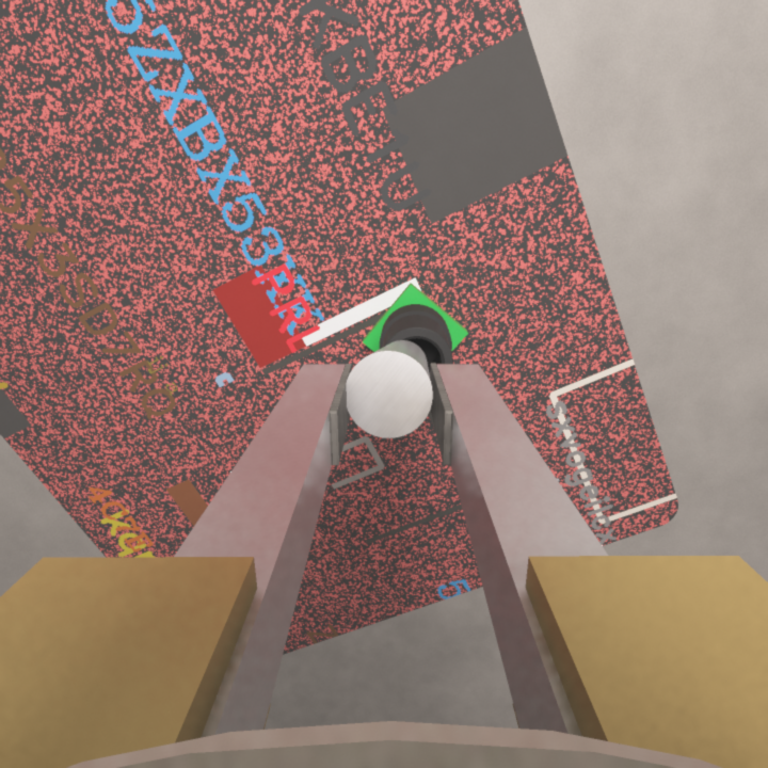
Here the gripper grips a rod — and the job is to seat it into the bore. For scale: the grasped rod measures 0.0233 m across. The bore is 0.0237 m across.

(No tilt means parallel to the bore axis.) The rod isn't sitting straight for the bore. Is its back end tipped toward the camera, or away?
Toward
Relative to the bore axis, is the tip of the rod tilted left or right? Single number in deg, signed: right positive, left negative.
+1
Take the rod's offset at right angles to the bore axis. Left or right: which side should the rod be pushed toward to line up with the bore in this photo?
right
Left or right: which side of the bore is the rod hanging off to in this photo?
left
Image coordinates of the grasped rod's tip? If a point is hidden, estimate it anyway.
[402, 365]
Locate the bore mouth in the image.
[416, 363]
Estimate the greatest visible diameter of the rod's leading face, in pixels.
50
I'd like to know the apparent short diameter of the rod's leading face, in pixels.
49
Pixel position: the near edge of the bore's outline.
[416, 339]
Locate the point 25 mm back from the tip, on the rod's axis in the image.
[399, 370]
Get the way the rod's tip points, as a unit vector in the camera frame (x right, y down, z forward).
[0.06, -0.12, 0.99]
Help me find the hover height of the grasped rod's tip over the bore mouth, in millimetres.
2.9
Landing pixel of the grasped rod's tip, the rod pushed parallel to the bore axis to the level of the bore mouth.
[402, 363]
